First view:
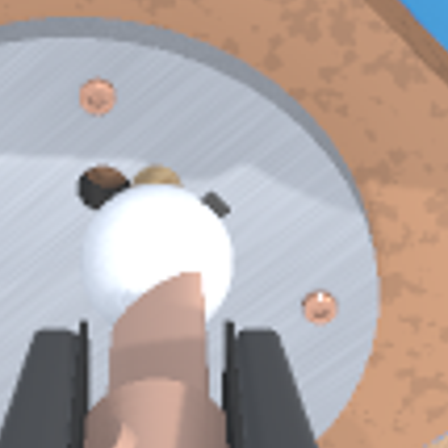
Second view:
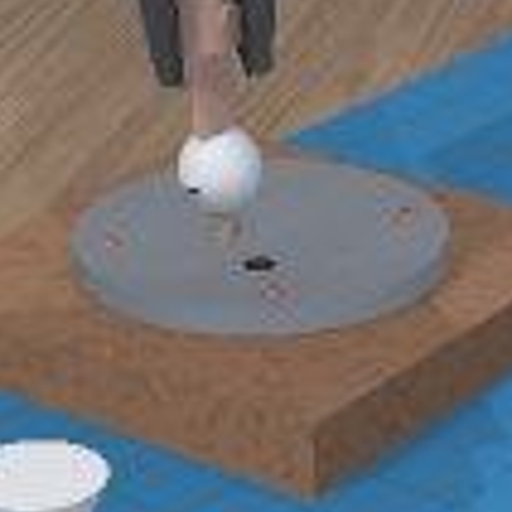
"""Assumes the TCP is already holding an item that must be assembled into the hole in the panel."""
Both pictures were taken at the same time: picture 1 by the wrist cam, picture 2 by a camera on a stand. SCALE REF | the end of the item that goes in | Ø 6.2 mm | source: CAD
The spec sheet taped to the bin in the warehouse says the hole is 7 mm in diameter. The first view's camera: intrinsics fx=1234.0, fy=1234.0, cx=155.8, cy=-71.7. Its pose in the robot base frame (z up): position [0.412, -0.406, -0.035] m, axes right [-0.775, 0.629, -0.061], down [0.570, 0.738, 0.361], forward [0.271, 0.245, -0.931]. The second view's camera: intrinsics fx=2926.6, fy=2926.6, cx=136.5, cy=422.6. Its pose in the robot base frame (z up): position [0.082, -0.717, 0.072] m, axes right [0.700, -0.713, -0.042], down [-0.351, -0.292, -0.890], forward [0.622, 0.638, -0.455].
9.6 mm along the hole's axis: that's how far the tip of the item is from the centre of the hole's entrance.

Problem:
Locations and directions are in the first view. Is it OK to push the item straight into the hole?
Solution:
No. Tilt the item's back end 3° left, pivoting on its tip. Shift the item 0.6 cm left and 0.8 cm farther from the camera. Then guide it straight in.
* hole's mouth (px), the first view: (103, 189)
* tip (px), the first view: (156, 186)
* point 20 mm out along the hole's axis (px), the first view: (86, 287)
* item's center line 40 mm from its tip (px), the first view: (156, 427)
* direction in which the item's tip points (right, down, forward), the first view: [0.00, -0.34, 0.94]
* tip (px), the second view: (226, 236)
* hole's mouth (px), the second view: (259, 264)
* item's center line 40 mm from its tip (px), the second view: (208, 49)
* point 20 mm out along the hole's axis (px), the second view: (256, 172)
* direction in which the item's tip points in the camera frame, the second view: [0.10, 0.87, 0.48]
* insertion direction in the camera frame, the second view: [0.04, 0.89, 0.45]
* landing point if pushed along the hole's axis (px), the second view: (227, 281)
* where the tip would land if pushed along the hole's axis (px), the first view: (161, 144)

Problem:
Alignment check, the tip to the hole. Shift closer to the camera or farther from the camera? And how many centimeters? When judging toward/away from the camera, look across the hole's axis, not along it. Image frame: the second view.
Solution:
farther, 0.8 cm

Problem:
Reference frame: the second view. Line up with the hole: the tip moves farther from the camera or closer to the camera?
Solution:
farther
